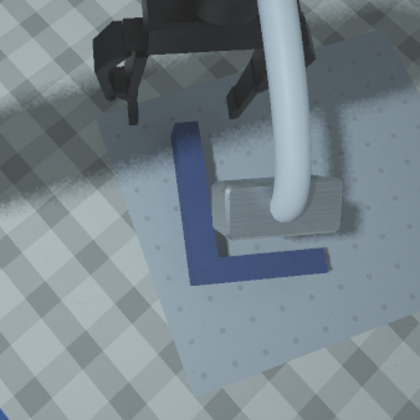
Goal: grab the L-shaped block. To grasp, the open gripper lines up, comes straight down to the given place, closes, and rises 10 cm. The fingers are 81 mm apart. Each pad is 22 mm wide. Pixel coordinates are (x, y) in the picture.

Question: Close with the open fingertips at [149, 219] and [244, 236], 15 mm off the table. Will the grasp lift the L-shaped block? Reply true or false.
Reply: true
